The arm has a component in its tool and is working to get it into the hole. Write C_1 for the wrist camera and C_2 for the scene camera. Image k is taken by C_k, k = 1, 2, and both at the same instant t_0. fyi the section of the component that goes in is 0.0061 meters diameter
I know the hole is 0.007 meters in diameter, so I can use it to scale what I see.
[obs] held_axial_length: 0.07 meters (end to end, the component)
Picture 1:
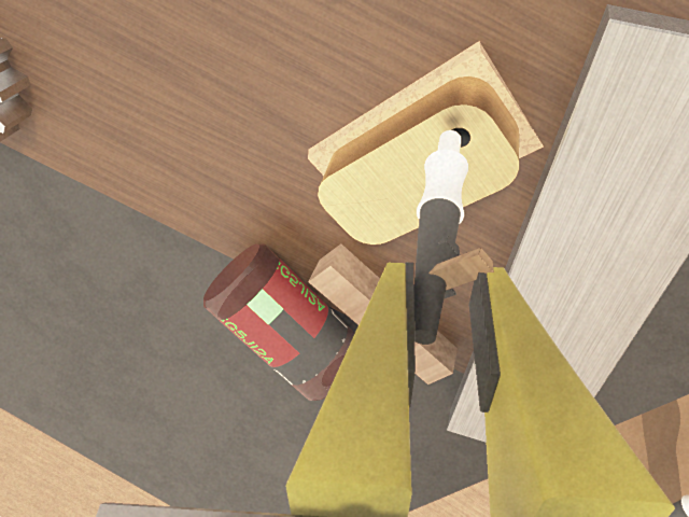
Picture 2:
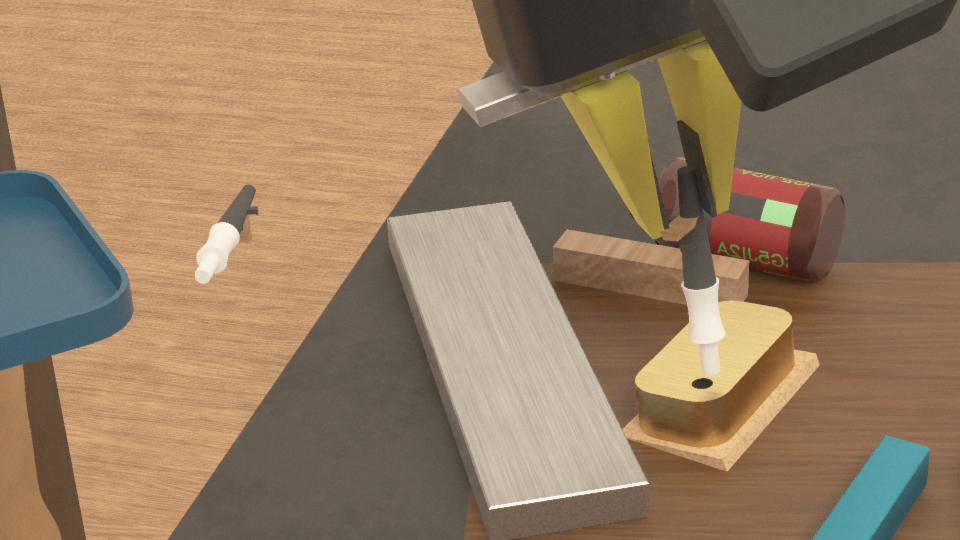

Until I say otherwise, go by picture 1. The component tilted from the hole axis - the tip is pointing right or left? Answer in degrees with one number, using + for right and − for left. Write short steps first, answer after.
Tip at (450, 138)
50 mm back along its center line: (432, 267)
If it were straight, that would be at (430, 257)
The difference has a component of 3.3 px right
At about 4.35 px/mm, that's 3.3 / 4.35 = 0.8 mm
Its back end leans asin(0.8 / 50) = 1° that way, so its tip points left
Final answer: -1

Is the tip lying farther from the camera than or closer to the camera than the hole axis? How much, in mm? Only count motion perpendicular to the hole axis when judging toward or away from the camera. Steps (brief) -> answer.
Picture 1: tip at (450, 138), hole at (459, 137)
Picture 2: tip at (711, 371), hole at (702, 383)
Let g be the gap along the axis, d the offset away from picture 1's camera, and s the offset to the right in picture 1
s ≈ -2.5 mm
In picture 1 it looks 0.6 mm out along the axis: 0.53 g + 0.85 d + 0.01 s = 0.6
In picture 2 it looks 3.6 mm out along the axis: 0.86 g + 0.48 d - 0.18 s = 3.6
Solving: g = 5.0 mm, d = -2.4 mm
Final answer: 2.4 mm closer

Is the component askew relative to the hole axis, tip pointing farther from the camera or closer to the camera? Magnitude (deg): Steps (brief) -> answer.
If it were straight, the component would be seen about 32° from end-on
It's seen about 36° from end-on
Its back end leans 36 - 32 = 4° farther from the camera, so its tip points closer to the camera
Final answer: 4° closer
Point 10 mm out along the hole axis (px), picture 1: (456, 156)
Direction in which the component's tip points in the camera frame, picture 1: [0.19, -0.74, 0.65]
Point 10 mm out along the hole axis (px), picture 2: (700, 356)
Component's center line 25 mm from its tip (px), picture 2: (702, 301)
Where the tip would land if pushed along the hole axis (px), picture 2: (712, 385)
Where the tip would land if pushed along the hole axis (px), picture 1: (451, 129)
